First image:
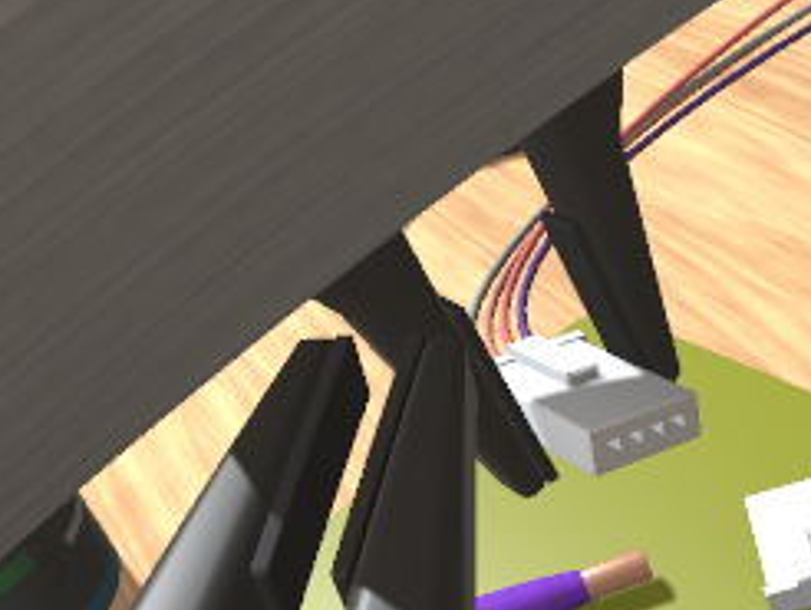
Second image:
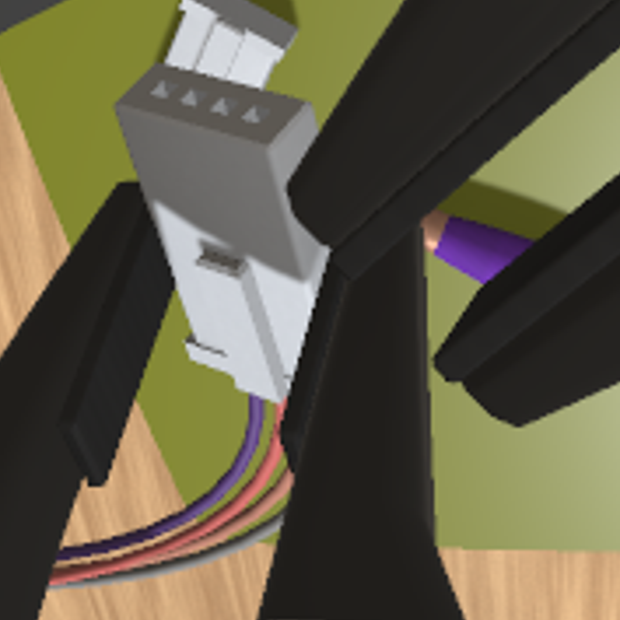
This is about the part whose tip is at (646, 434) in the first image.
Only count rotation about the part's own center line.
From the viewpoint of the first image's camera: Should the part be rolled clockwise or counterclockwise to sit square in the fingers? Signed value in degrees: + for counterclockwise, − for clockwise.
+20
